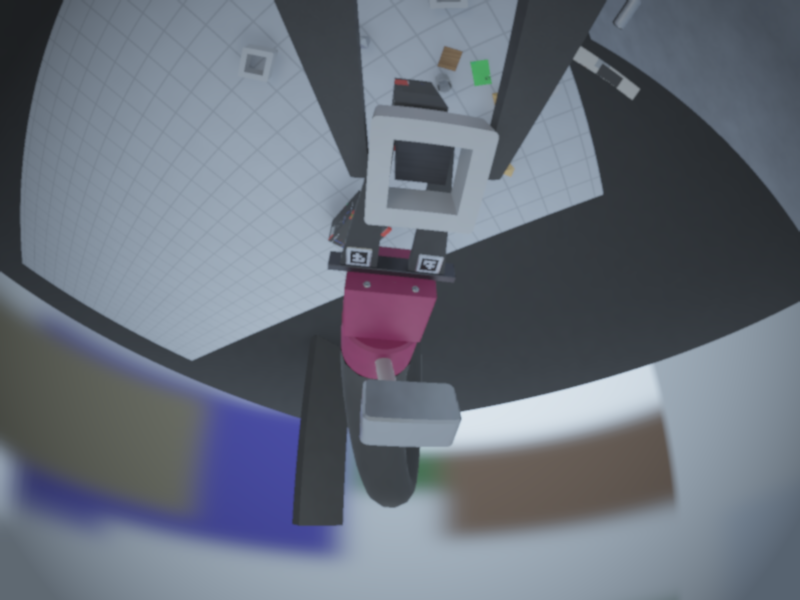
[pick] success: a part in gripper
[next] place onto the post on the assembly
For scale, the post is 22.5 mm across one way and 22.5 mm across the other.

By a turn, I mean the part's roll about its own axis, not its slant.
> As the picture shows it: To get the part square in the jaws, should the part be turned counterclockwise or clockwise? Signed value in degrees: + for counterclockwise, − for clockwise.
6

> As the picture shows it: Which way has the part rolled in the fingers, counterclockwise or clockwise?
Clockwise

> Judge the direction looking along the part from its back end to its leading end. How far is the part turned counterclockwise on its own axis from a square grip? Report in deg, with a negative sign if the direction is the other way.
-6
